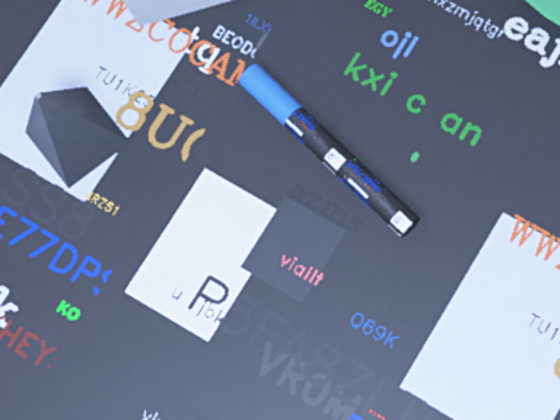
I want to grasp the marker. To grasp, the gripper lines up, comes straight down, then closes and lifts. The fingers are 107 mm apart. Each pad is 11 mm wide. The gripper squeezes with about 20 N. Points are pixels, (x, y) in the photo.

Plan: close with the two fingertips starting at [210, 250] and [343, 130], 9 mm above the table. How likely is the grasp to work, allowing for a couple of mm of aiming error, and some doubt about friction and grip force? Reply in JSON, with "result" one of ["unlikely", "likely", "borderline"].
{"result": "borderline"}
